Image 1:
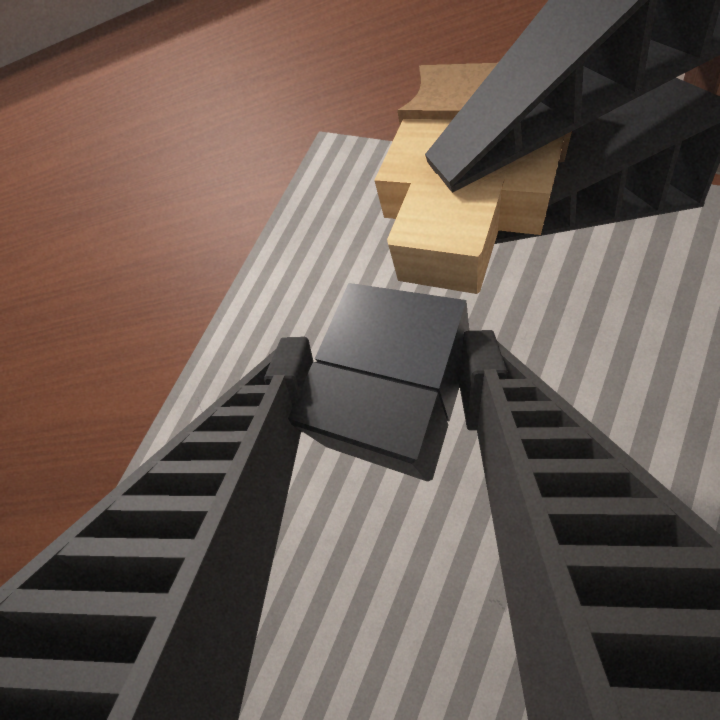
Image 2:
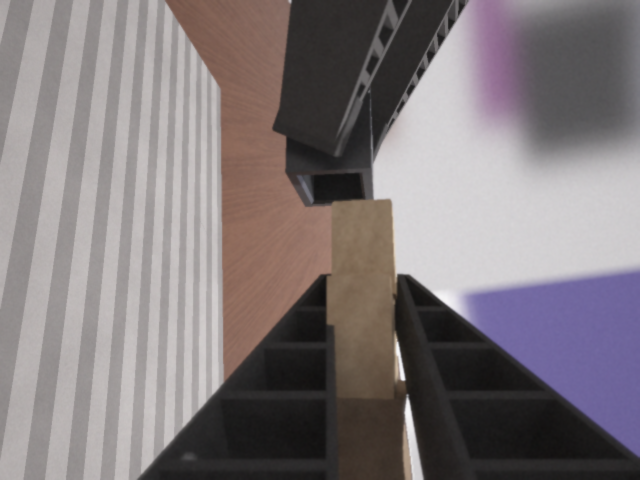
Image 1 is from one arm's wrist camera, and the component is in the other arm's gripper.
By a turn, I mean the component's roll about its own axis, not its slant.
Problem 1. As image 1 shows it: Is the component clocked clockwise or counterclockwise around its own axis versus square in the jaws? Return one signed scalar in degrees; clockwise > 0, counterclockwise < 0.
10
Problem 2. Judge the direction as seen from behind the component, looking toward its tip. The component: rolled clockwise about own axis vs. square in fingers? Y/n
No
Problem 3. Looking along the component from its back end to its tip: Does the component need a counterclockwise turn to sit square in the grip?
No
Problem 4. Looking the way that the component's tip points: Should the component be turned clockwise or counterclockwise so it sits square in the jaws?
Clockwise
